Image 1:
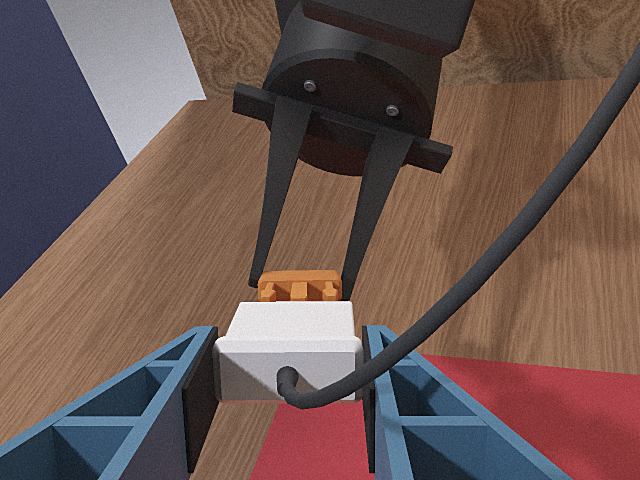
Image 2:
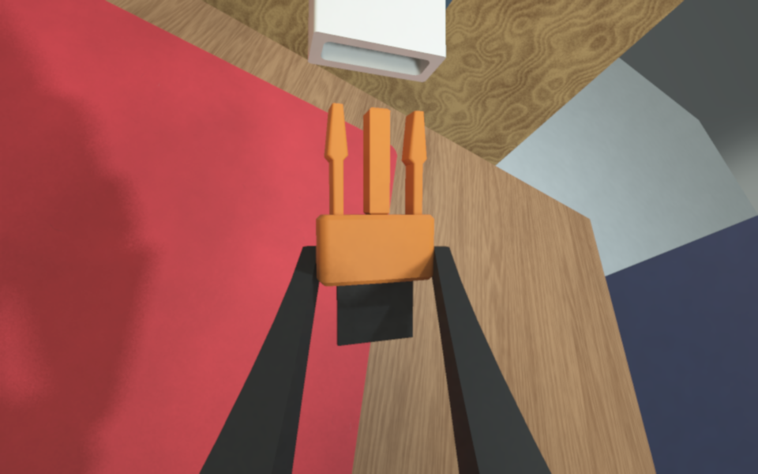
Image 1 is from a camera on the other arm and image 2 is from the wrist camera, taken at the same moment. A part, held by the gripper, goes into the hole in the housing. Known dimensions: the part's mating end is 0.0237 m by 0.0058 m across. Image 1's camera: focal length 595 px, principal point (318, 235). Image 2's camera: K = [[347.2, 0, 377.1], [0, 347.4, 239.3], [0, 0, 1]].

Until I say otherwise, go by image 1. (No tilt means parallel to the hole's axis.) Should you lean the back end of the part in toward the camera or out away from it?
toward
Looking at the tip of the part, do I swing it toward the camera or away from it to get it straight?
Away
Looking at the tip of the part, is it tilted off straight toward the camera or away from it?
Toward
